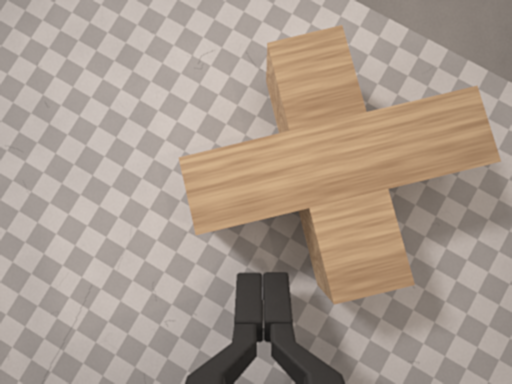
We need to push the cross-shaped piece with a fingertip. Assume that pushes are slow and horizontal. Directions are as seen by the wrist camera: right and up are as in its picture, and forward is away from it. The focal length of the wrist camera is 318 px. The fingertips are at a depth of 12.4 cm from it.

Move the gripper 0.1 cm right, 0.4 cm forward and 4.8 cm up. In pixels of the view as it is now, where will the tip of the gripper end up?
(264, 160)

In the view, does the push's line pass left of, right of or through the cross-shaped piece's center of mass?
Left of it

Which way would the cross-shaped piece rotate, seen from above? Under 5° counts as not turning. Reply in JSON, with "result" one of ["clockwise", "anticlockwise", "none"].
{"result": "clockwise"}
